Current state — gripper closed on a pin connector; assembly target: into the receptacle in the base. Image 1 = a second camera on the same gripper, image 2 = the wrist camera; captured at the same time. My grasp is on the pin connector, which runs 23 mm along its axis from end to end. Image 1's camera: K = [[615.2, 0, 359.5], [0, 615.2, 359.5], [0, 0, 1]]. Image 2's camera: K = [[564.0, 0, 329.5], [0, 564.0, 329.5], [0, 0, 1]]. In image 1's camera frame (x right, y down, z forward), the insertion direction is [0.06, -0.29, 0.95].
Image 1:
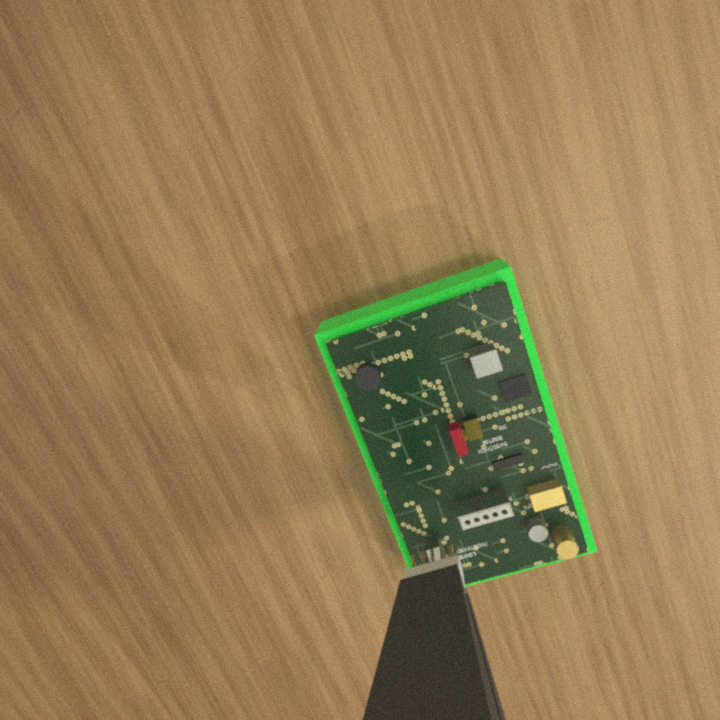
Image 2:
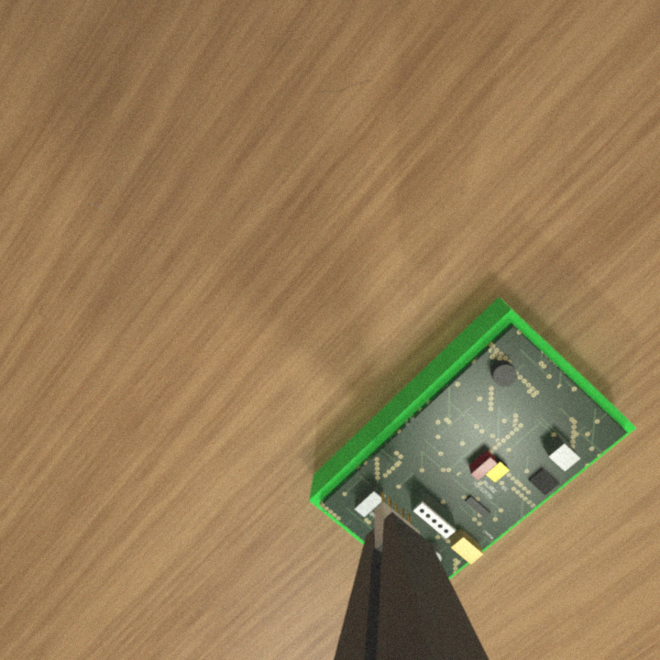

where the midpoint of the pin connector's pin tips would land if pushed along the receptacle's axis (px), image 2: x=394, y=490
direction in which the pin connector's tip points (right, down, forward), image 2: [0.06, -0.29, 0.95]
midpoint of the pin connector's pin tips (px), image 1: x=432, y=550
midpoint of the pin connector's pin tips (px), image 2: x=396, y=504
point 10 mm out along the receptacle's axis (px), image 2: x=438, y=542
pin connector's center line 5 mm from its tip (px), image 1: x=432, y=561
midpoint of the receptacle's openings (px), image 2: x=434, y=521
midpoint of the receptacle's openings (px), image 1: x=485, y=517
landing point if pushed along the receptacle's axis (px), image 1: x=430, y=535
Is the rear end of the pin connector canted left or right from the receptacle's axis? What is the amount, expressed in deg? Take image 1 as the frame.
0°
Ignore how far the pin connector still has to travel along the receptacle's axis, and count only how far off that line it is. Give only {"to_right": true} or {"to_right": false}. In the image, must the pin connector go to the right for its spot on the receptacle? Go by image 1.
{"to_right": true}
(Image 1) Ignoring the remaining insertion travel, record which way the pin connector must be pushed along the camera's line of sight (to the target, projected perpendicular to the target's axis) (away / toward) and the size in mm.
Toward, 3.3 mm
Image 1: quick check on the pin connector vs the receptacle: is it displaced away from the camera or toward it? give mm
away from the camera, 3.3 mm
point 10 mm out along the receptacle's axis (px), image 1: x=491, y=538
